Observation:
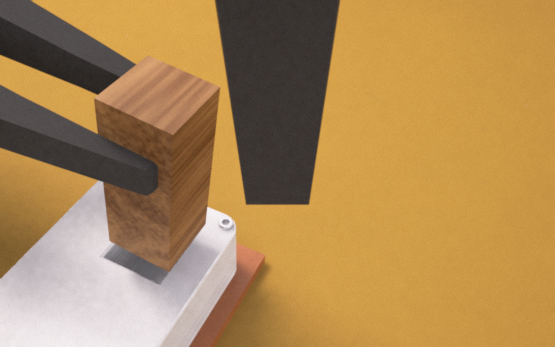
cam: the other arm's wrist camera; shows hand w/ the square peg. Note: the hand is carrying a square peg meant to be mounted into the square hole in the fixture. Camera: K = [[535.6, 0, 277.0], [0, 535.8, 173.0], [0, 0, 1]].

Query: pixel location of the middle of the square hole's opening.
(150, 244)
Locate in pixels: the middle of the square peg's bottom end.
(159, 232)
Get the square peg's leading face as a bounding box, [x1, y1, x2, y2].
[109, 196, 205, 272]
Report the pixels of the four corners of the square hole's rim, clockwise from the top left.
(142, 210), (196, 232), (159, 282), (102, 255)
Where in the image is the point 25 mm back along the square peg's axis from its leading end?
(159, 190)
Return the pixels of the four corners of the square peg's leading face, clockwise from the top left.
(150, 196), (205, 224), (168, 272), (109, 241)
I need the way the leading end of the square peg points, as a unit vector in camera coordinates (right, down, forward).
[-0.16, 0.68, 0.72]
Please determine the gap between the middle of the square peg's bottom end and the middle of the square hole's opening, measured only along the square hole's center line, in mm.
11.8
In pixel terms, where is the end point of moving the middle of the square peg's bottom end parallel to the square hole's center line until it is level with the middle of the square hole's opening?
(162, 249)
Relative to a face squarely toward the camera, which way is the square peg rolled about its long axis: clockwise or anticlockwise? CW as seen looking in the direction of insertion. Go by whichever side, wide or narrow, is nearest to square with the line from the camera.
Clockwise
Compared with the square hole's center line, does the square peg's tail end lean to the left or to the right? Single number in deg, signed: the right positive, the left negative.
6.1
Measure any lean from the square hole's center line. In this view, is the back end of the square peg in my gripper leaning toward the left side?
No
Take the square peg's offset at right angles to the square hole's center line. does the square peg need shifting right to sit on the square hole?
no
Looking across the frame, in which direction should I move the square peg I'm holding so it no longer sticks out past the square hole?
To the left.
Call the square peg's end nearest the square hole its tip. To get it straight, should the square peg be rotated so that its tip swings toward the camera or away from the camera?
Toward the camera
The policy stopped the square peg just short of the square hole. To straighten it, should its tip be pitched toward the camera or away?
Its tip should be pitched toward the camera.
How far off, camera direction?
4.2 mm too close to the camera.
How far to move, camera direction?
4.2 mm away from the camera.
